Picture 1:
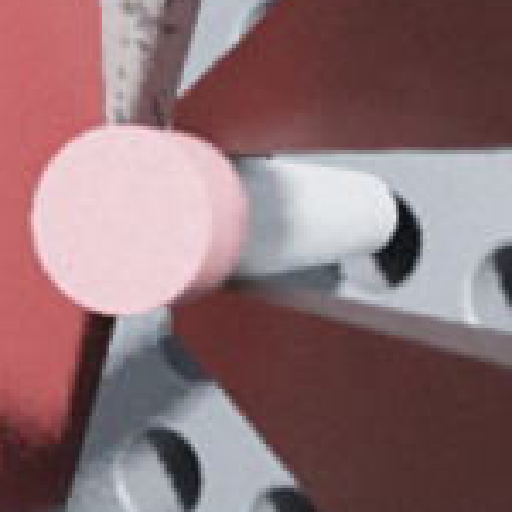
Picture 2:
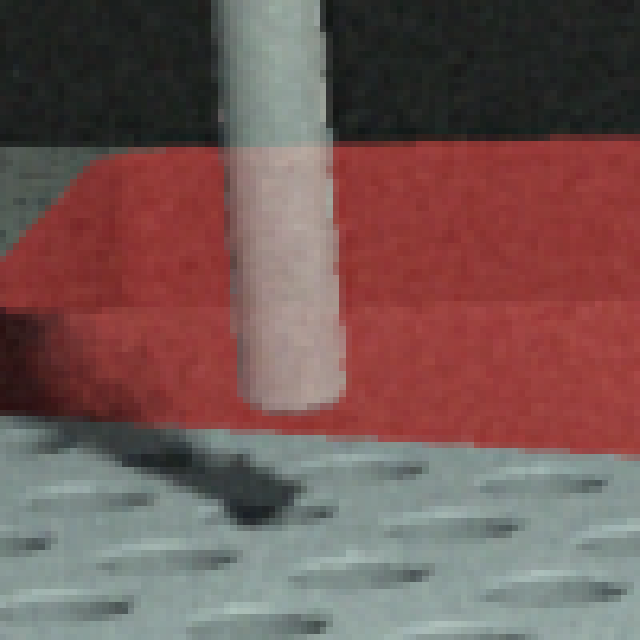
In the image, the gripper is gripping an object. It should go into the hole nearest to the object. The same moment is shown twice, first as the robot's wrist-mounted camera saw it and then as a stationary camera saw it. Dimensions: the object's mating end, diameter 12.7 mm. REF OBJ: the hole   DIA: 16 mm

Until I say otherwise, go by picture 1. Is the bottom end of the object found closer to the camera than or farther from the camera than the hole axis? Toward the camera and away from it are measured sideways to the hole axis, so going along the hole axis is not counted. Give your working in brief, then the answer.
Picture 1: tip at (353, 214), hole at (370, 242)
Picture 2: tip at (292, 394), hole at (265, 511)
Let g be the gap along the axis, d the offset away from picture 1's camera, and s the offset downward in picture 1
s ≈ -4.3 mm
In picture 1 it looks 2.1 mm out along the axis: 0.41 g + 0.91 d + 0.02 s = 2.1
In picture 2 it looks 13.9 mm out along the axis: 0.98 g + 0.22 d + 0.02 s = 13.9
Solving: g = 15.3 mm, d = -4.5 mm
So: Closer

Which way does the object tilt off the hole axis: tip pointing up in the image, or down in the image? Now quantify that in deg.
0°

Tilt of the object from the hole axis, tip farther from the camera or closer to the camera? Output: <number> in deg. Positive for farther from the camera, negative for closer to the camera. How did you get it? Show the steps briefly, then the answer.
Tip at (353, 214)
50 mm back along its center line: (273, 216)
If it were straight, that would be at (175, 224)
The difference has a component of 91.9 px closer to the camera
At about 7.49 px/mm, that's 91.9 / 7.49 = 12.3 mm
Its back end leans asin(12.3 / 50) = 14° that way, so its tip points farther from the camera
So: 14
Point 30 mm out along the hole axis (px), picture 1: (282, 250)
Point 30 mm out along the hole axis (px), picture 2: (254, 268)
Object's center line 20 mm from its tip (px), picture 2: (281, 242)
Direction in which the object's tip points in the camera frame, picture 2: [0.07, 0.90, 0.43]
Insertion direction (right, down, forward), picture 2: [0.05, 0.98, 0.20]
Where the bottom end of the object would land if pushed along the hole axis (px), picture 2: (297, 518)
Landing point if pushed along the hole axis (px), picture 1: (394, 212)
